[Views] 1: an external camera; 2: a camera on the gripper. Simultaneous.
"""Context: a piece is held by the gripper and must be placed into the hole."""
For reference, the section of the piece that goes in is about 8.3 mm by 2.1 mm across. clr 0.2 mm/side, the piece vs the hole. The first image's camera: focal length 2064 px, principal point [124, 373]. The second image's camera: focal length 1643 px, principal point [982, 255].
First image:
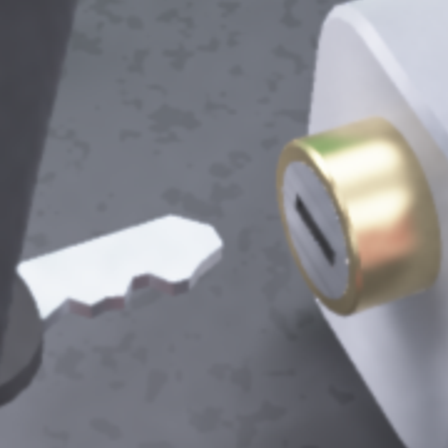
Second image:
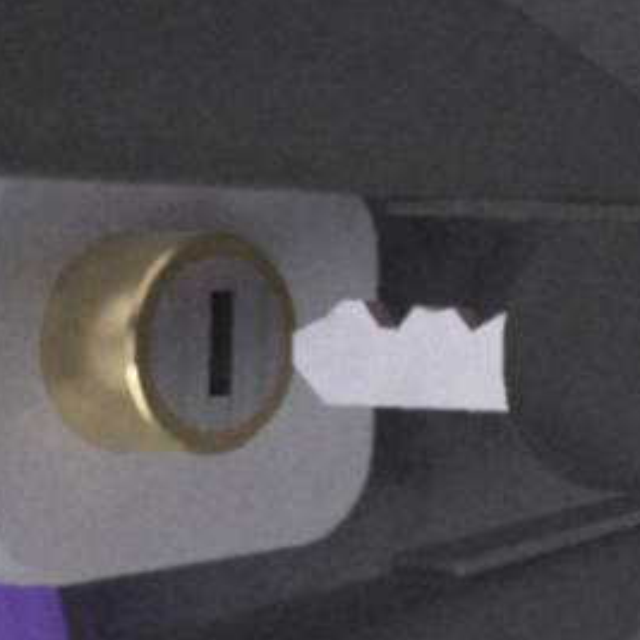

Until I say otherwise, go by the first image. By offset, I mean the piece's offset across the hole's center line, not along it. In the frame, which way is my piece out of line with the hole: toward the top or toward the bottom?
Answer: top
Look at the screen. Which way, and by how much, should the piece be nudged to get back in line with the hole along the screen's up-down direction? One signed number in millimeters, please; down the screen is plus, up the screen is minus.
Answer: +2 mm
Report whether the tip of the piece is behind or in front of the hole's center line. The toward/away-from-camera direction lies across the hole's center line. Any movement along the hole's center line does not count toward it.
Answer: in front
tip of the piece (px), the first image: [216, 242]
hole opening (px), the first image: [315, 230]
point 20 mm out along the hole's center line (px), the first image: [129, 291]
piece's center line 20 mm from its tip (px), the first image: [24, 304]
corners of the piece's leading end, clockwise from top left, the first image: [211, 226], [222, 243], [221, 258], [211, 241]
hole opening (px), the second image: [220, 343]
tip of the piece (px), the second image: [303, 348]
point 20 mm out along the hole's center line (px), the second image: [426, 347]
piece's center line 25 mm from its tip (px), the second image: [583, 354]
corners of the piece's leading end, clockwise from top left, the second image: [294, 333], [313, 332], [313, 363], [294, 365]
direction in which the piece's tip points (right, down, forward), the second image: [-0.95, 0.00, 0.32]
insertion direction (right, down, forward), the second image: [-0.95, 0.00, 0.32]
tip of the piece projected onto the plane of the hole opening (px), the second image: [193, 346]
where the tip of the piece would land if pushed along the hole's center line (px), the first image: [316, 210]
